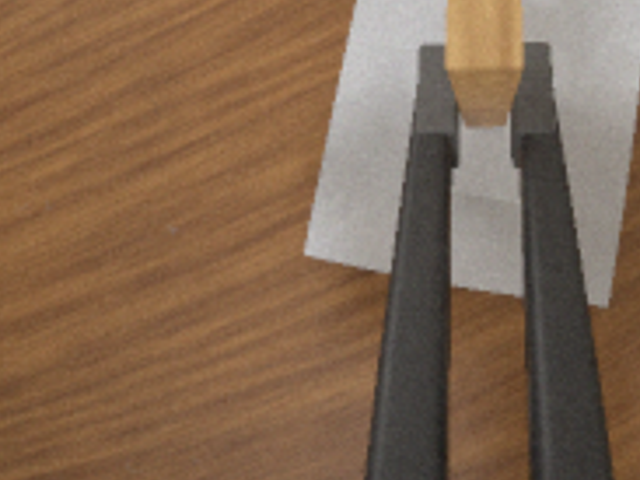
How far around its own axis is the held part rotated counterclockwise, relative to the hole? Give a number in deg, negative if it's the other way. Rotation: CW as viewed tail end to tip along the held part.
10
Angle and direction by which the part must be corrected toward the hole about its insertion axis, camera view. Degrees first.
10° clockwise
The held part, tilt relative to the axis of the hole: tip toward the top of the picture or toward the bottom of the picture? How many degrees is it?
0°
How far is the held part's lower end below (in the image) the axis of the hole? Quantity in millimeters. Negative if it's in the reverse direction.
2.0
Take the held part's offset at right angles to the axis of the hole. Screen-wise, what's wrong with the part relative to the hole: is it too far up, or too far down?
It's too far down on the screen.
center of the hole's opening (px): (488, 114)
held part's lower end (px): (485, 107)
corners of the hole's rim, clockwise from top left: (474, 95), (509, 100), (503, 134), (468, 129)
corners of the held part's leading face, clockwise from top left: (465, 88), (504, 88), (505, 126), (465, 127)
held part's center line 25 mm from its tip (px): (485, 94)
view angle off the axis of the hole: 5°
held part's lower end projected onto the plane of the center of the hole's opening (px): (485, 122)
